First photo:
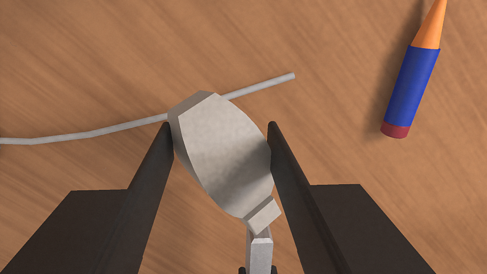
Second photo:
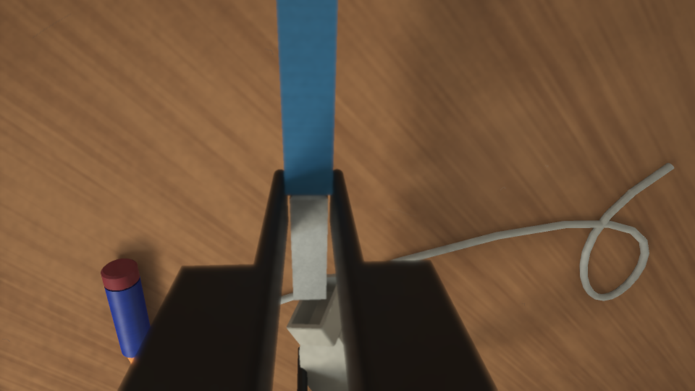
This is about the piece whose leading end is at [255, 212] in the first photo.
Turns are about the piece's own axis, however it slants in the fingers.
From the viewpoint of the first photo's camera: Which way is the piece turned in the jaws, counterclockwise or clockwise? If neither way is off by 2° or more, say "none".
Counterclockwise

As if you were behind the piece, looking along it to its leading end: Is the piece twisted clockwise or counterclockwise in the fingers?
Counterclockwise

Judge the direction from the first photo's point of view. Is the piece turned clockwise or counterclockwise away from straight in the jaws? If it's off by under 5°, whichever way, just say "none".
Counterclockwise

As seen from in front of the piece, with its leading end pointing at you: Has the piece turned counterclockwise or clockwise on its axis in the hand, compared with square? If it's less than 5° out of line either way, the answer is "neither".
Clockwise

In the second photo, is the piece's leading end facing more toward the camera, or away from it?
Toward
